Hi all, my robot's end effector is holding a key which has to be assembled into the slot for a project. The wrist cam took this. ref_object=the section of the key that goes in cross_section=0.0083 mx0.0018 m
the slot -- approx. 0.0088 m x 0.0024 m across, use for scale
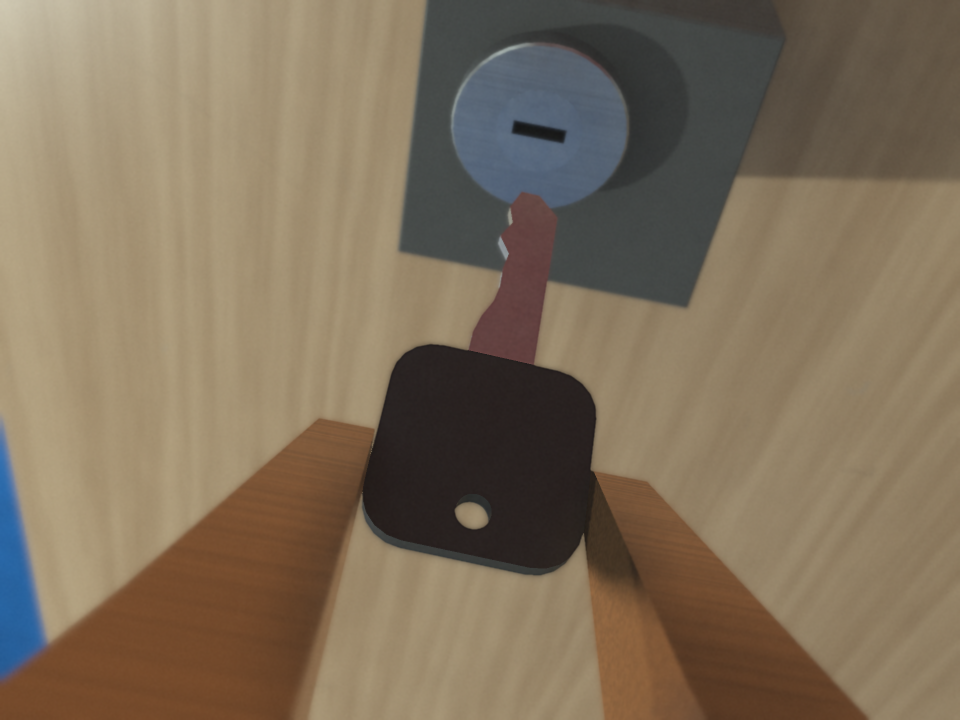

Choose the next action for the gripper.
Tilt the key's tail end 21° toward the viewer, pivoting on its leading end. Roll it 3° anticlockwise, as seen from its tail end. Move the key 4.4 mm away from the viewer. Then guide it straight in.
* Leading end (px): [529, 197]
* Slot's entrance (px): [539, 131]
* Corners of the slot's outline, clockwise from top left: [513, 120], [566, 130], [563, 143], [511, 133]
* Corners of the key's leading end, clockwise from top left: [521, 191], [539, 195], [536, 204], [519, 199]
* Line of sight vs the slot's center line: 25°
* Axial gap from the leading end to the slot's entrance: 30.2 mm
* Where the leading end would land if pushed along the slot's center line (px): [544, 106]
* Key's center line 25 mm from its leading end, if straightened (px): [512, 303]
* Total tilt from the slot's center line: 21°
